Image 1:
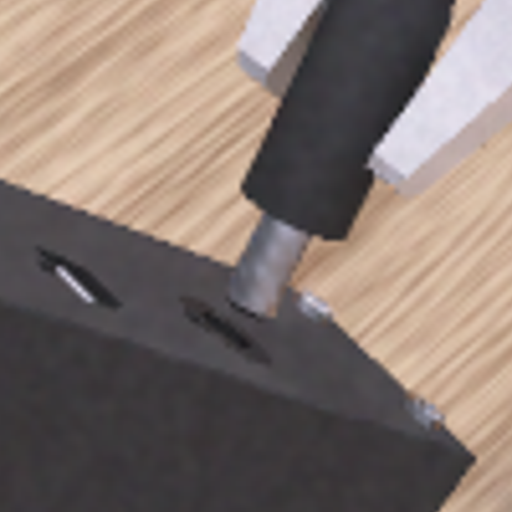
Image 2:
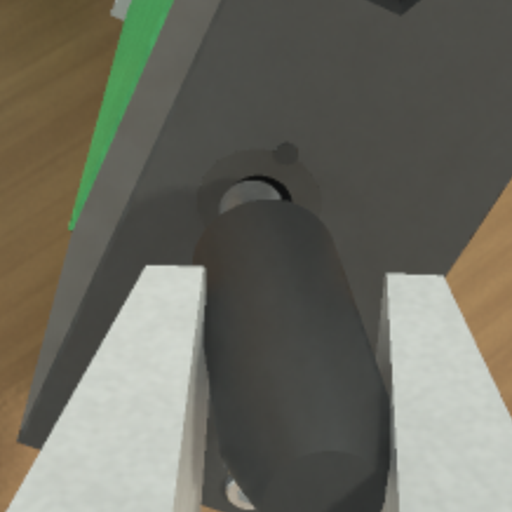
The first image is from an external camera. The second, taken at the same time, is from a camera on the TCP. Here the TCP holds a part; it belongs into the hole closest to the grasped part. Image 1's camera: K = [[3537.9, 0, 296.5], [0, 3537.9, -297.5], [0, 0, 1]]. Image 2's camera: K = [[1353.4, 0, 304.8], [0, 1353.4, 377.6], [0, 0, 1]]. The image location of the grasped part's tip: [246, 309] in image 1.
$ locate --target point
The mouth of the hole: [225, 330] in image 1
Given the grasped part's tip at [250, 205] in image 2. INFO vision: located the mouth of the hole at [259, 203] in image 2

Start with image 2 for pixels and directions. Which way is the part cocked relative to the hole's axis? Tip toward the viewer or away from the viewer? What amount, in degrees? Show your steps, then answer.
If it were straight, the part would be seen about 33° from end-on
It's seen about 26° from end-on
Its back end leans 33 - 26 = 7° toward the viewer, so its tip points away from the viewer
Answer: Away, 7°
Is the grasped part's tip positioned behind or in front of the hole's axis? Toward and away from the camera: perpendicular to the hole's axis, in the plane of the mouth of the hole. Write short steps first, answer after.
Image 2: tip at [250, 205], hole at [259, 203]
Image 1: tip at [246, 309], hole at [225, 330]
Let g be the gap along the axis, d the offset away from image 2's camera, and s the offset to the right in image 2
s ≈ -0.8 mm
In image 2 it looks 0.3 mm out along the axis: 0.54 g + 0.84 d + 0.01 s = 0.3
In image 1 it looks 2.8 mm out along the axis: 0.98 g + 0.2 d + 0.04 s = 2.8
Solving: g = 3.2 mm, d = -1.7 mm
Answer: In front
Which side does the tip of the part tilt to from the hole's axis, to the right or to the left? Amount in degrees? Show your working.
Tip at [250, 205]
30 mm back along its center line: [297, 397]
If it were straight, that would be at [229, 442]
The difference has a component of 64.1 px to the right
At about 14.65 px/mm, that's 64.1 / 14.65 = 4.4 mm
Its back end leans asin(4.4 / 30) = 8° that way, so its tip points to the left
Answer: Left, 8°
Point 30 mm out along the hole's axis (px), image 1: [404, 86]
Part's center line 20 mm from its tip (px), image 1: [333, 130]
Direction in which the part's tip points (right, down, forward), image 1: [-0.43, 0.89, 0.14]
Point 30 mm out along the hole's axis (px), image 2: [241, 430]
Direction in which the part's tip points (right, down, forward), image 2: [-0.14, -0.54, 0.83]
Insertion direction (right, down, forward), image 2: [0.02, -0.64, 0.77]
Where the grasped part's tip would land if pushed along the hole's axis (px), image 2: [251, 185]
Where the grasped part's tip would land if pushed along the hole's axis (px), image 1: [226, 336]
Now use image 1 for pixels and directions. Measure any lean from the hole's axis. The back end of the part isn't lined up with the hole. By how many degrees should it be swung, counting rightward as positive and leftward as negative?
+10°
